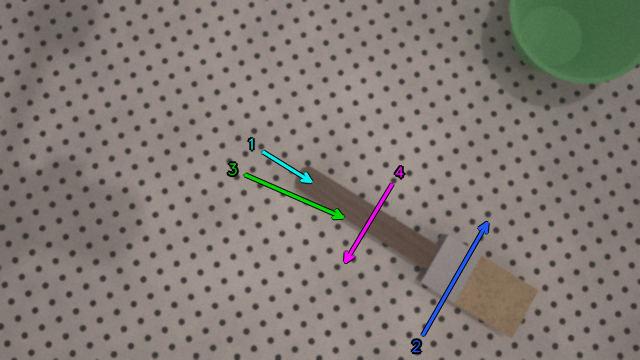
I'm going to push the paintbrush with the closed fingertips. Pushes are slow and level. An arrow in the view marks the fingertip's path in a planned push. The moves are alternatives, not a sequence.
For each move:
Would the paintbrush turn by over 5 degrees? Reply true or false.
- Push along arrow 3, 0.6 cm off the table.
false
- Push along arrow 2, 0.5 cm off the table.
true
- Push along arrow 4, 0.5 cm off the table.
true
